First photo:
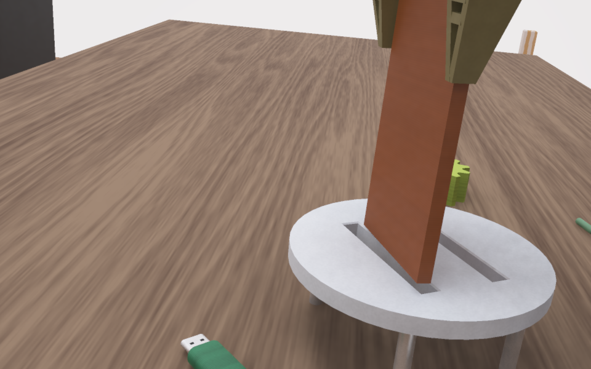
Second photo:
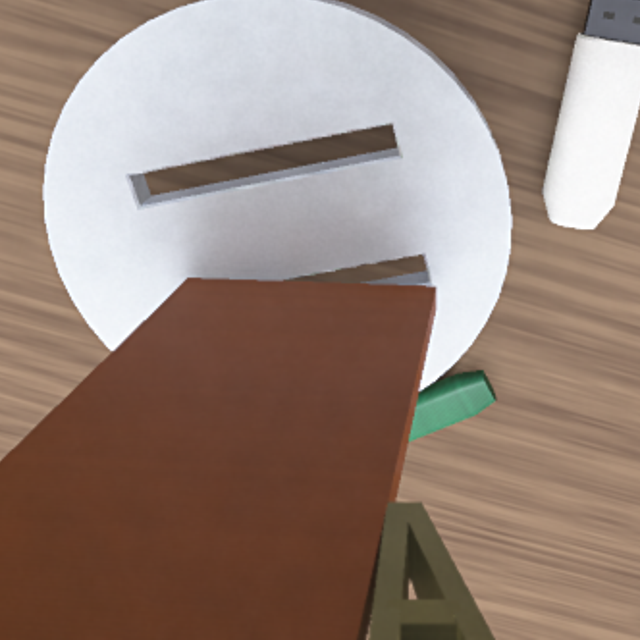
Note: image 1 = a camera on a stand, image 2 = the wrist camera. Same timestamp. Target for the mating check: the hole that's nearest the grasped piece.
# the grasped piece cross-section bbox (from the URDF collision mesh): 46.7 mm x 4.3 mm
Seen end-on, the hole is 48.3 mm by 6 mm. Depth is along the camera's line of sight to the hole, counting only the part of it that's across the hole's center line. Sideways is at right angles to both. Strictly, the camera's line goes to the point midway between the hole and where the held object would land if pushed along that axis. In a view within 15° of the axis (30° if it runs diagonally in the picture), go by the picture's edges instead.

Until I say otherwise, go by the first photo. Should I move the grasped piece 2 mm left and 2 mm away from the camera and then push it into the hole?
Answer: Not yet. Swing the grasped piece's tail end 5° towards the camera, pivoting on its tip. Turn it 12° counterclockwise, as seen from its tail end. Then make that move, and slide it straight in.
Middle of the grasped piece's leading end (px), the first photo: (393, 251)
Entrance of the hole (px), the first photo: (386, 253)
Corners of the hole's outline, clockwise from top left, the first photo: (343, 223), (358, 222), (439, 290), (421, 293)
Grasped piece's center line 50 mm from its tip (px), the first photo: (420, 93)
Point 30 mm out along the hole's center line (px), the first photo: (399, 165)
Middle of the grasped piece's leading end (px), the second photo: (311, 292)
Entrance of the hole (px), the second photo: (301, 292)
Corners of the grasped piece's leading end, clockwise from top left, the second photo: (188, 277), (436, 285), (436, 307), (190, 298)
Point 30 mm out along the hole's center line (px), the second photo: (264, 386)
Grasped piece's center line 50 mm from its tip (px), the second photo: (207, 465)
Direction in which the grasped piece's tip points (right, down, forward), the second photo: [0.08, -0.27, 0.96]
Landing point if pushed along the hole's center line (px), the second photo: (313, 287)
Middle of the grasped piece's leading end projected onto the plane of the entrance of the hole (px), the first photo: (392, 257)
